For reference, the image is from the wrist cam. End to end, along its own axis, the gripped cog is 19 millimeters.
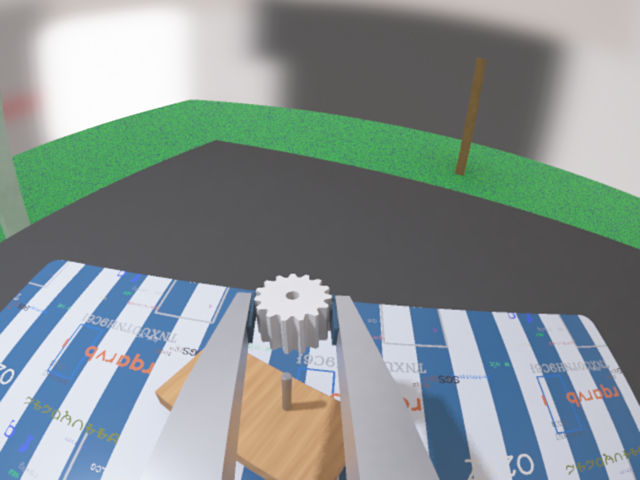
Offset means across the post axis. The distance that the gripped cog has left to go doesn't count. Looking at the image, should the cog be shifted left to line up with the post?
Yes

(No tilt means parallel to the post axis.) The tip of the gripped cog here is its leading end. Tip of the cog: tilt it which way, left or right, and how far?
4° to the left

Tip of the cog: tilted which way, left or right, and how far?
4° to the right

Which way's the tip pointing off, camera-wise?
Toward the camera.

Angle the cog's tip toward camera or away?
away

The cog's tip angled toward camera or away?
toward
